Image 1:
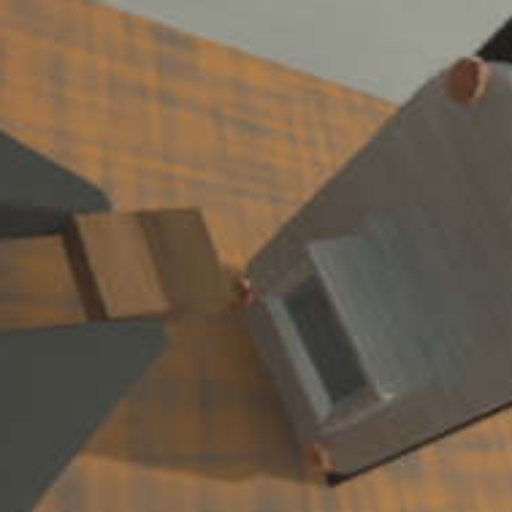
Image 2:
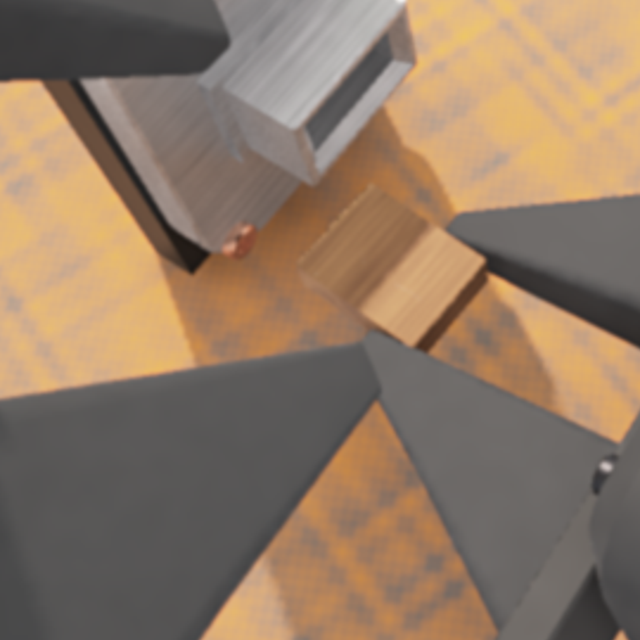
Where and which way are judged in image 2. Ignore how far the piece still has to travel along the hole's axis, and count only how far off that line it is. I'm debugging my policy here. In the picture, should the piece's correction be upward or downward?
Upward
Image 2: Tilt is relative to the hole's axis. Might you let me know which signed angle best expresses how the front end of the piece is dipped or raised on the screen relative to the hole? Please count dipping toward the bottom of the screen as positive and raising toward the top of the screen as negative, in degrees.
-3°
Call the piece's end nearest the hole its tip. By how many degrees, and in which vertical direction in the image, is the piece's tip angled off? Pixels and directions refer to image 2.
3° up
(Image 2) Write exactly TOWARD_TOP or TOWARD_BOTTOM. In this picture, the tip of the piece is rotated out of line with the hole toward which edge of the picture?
TOWARD_TOP
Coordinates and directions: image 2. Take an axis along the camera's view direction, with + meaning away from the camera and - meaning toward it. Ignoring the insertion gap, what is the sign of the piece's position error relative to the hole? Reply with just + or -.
-
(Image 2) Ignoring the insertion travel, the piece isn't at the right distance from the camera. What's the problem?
It's too close to the camera.
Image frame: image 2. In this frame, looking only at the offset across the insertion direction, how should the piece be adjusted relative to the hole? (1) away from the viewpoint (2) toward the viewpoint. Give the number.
1
